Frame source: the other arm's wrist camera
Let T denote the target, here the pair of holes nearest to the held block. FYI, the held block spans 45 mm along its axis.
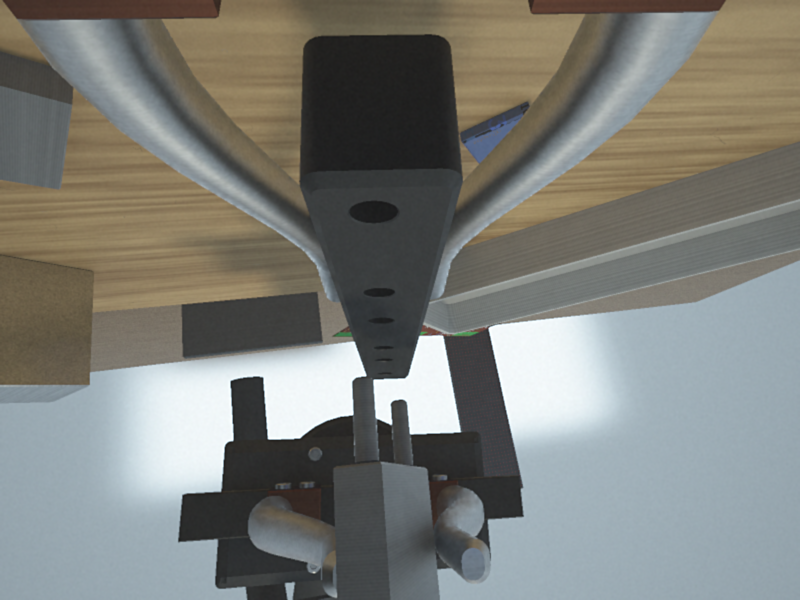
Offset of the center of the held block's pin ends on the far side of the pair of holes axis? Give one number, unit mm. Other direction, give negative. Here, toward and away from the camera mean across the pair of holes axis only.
0.2

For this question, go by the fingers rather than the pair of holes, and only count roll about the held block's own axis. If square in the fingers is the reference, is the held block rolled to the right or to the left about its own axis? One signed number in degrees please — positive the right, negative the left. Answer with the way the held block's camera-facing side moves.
-24

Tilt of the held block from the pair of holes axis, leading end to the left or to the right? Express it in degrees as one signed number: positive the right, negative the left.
-2

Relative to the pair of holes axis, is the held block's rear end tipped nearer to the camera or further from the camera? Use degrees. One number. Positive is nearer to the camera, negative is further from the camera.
6

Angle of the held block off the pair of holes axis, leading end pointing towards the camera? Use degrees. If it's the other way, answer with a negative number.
-6

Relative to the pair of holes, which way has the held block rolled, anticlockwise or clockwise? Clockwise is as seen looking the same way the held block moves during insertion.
anticlockwise

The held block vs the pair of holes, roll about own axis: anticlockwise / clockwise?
anticlockwise

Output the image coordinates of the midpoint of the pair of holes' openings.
[382, 336]

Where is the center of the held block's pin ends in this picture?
[382, 390]

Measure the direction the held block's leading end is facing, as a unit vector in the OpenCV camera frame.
[-0.08, -0.92, 0.38]

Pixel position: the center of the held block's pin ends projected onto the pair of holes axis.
[383, 390]
